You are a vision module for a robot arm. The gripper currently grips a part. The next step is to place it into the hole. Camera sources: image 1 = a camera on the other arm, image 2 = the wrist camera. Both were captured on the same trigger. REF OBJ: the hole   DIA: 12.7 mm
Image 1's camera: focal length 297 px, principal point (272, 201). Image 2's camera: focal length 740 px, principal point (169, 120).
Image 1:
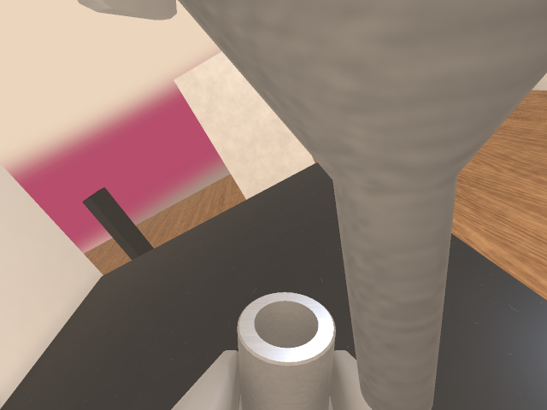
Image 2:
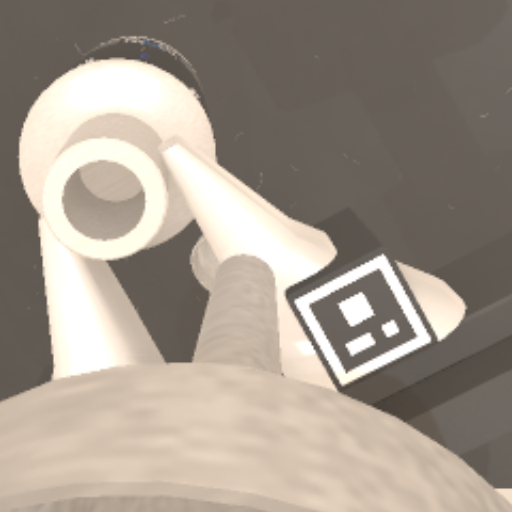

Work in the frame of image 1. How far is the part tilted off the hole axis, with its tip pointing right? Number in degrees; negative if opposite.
9
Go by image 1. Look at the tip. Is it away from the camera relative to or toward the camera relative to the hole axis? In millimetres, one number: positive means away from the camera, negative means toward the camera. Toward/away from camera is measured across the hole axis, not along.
-15.4
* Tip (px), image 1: (395, 388)
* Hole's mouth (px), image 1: (286, 322)
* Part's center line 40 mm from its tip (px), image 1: (388, 47)
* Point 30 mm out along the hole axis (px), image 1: (288, 175)
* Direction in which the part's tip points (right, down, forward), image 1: [0.16, 0.93, 0.34]
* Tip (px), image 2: (244, 282)
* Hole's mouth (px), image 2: (103, 200)
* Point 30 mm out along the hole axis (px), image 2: (78, 279)
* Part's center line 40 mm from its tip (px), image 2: (225, 481)
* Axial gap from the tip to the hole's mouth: 6.8 mm
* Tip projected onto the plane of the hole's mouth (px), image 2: (240, 264)
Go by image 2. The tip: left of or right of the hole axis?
Right
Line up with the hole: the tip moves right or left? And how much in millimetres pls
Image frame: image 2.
Left, 21.1 mm
